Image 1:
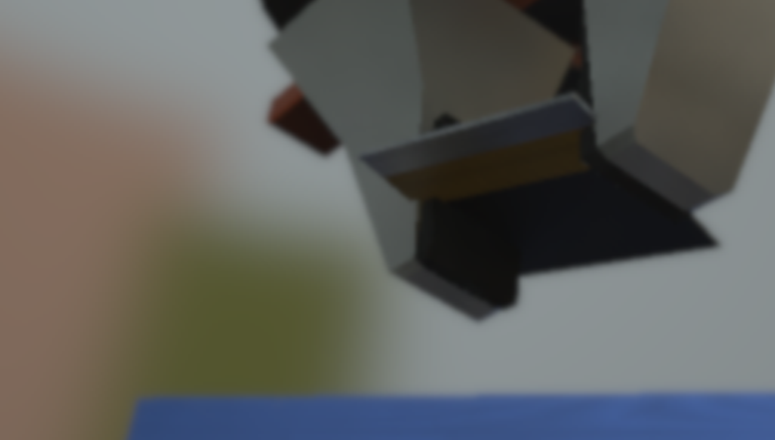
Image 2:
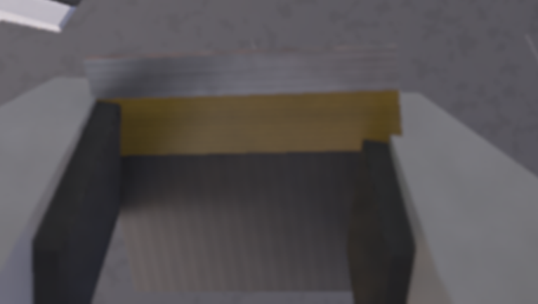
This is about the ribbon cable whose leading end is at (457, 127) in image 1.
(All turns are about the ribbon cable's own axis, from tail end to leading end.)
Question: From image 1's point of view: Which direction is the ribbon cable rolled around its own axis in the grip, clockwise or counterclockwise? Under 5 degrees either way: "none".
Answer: Clockwise
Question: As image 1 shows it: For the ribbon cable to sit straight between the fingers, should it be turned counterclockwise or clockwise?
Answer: Counterclockwise
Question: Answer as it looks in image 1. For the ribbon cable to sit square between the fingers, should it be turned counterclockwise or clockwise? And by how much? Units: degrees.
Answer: Counterclockwise, 10 degrees
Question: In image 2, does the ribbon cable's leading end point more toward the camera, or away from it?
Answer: Toward
